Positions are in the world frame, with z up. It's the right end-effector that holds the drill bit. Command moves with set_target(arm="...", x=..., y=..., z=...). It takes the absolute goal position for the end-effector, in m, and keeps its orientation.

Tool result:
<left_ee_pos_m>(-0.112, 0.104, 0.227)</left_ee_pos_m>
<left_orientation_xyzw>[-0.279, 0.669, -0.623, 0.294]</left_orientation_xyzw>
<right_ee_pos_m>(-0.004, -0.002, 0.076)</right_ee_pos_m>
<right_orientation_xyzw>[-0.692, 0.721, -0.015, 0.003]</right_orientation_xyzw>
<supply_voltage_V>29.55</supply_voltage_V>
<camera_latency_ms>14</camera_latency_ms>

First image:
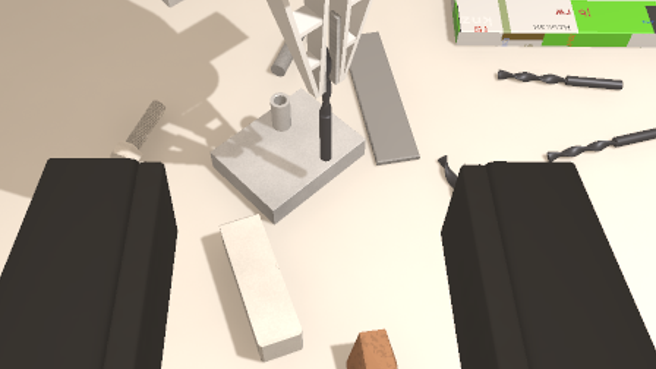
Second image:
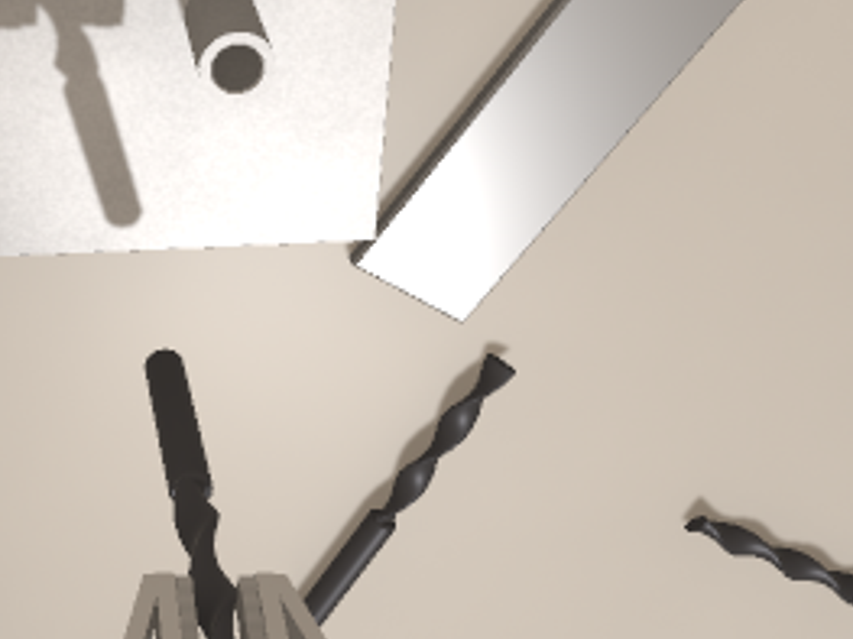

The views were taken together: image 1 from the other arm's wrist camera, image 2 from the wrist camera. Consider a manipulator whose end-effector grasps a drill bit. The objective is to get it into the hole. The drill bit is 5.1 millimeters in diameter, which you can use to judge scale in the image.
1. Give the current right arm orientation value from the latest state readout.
[-0.692, 0.721, -0.015, 0.003]
